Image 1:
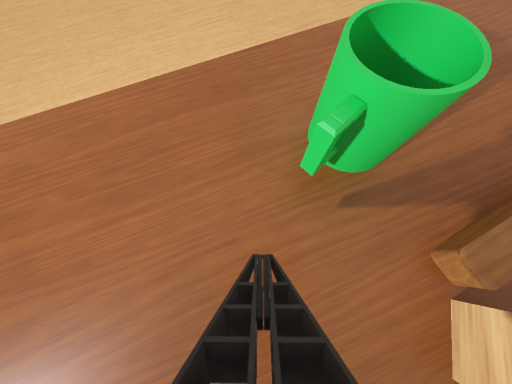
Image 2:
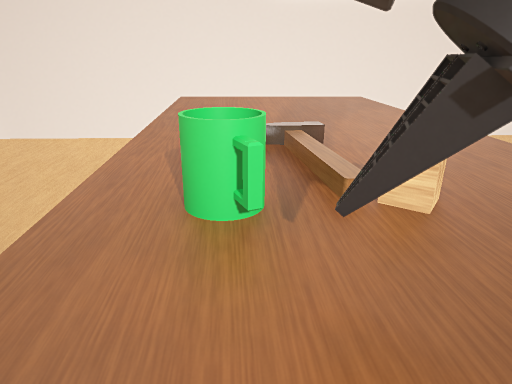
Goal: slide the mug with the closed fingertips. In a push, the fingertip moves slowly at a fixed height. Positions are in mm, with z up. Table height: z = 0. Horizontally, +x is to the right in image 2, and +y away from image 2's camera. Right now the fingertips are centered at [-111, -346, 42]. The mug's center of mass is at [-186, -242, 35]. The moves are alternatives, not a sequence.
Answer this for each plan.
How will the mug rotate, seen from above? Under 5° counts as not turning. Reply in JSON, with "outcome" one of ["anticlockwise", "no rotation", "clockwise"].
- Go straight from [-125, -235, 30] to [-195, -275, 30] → {"outcome": "clockwise"}
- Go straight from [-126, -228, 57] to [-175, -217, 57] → {"outcome": "anticlockwise"}
